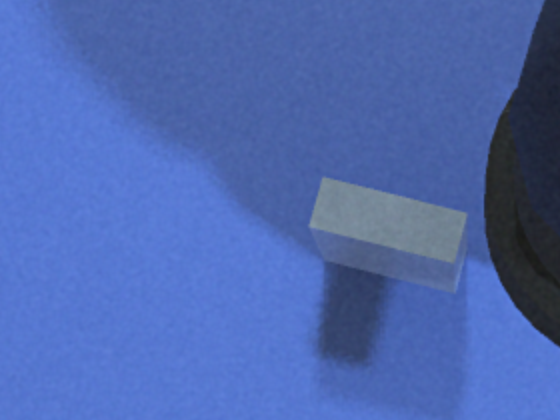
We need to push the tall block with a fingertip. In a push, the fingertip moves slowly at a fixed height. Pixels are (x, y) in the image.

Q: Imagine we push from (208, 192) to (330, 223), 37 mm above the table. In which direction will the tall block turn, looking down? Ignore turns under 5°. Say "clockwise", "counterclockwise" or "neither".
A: neither
